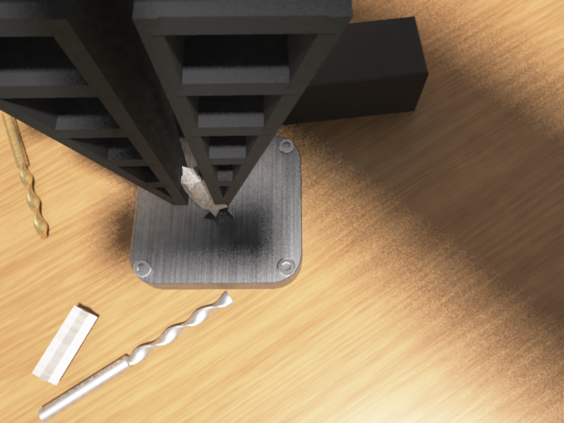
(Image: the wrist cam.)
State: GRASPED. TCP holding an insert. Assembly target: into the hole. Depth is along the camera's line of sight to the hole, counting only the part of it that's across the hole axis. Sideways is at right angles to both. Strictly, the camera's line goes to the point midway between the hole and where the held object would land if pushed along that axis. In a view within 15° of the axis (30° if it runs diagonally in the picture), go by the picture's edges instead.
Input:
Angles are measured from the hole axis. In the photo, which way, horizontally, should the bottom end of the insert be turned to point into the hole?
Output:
Left
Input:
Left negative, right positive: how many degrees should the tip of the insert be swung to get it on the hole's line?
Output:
-7°
